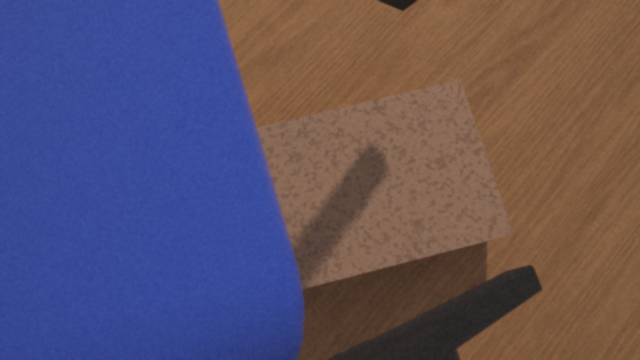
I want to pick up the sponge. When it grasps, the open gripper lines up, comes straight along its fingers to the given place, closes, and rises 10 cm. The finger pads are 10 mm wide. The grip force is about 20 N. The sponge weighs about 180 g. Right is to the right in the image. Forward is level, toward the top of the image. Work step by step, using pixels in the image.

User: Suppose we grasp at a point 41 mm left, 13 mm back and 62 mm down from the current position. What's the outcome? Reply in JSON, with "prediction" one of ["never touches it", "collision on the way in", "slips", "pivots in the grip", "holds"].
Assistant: Open fingertips: (302, 104) and (367, 304)
Their height above the table: 8 mm
Way in: clear.
The fingers overlap it by 36 mm from their tips.
Width at the pads: 70 mm
Once gripped, the pads press on it head-on.
Weight: about 180 g
Center of mass: (360, 191)
The pads can hold that.
Answer: {"prediction": "holds"}
